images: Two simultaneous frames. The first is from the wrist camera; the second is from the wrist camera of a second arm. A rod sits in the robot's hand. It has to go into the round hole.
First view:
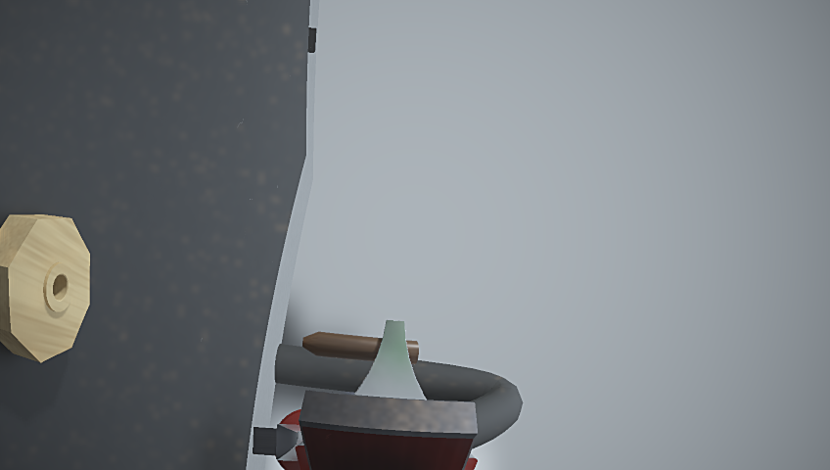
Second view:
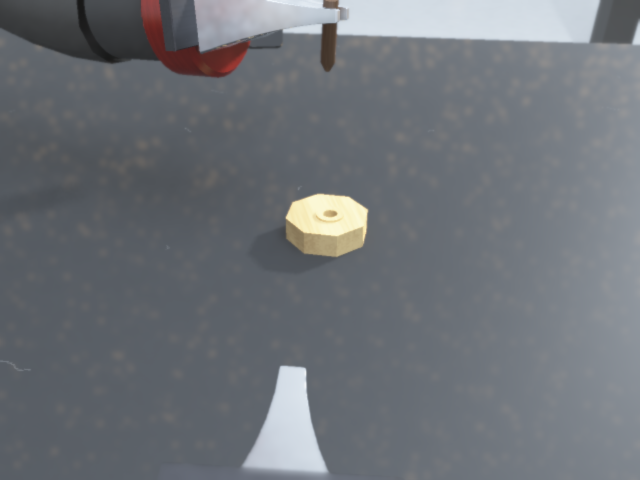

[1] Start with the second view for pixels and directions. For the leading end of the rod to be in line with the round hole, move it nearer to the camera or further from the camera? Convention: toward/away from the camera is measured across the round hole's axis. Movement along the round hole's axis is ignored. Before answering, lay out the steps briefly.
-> The second view: tip at [327, 70], round hole at [329, 213]
The first view: tip at [302, 342], round hole at [60, 287]
Let g be the gap along the axis, d the offset away from the second view's camera, and s the offset to the right in the second view
s ≈ -2.7 mm
In the second view it looks 67.7 mm out along the axis: 0.86 g + 0.5 d = 67.7
In the first view it looks 66.3 mm out along the axis: 0.79 g - 0.58 d + 0.22 s = 66.3
Solving: g = 81.4 mm, d = -4.5 mm
So: Further

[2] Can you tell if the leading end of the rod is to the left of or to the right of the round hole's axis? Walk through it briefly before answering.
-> Tip at [327, 70], round hole at [329, 213]
Gap along the axis ≈ 81.2 mm
Pushed straight in, it lands at [324, 217]
Its miss has a component of 4.9 px to the left
Scale that way ≈ 1.8 px/mm
Offset = 4.9 / 1.8 = 2.7 mm
So: Left

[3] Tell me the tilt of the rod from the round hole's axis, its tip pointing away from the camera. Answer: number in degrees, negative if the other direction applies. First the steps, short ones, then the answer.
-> If it were straight, the rod would be seen about 73° from end-on
It's seen about 67° from end-on
Its tail end leans 73 - 67 = 6° nearer to the camera, so its tip points further from the camera
So: 6

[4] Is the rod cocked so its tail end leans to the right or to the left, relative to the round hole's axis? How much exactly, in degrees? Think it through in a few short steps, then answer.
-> Tip at [327, 70]
30 mm back along its center line: [330, 6]
If it were straight, that would be at [328, 3]
The difference has a component of 2.4 px to the right
At about 2.25 px/mm, that's 2.4 / 2.25 = 1.1 mm
Its tail end leans asin(1.1 / 30) = 2° that way, so its tip points to the left
So: 2° right
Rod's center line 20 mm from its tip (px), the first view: [372, 349]
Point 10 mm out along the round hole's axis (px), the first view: [83, 292]
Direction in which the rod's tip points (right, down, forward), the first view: [-0.96, -0.14, -0.25]
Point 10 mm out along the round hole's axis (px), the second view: [330, 197]
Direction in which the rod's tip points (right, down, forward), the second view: [-0.04, 0.77, 0.64]
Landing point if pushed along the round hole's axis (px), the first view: [65, 301]

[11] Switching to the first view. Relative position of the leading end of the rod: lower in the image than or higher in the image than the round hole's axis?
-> Lower
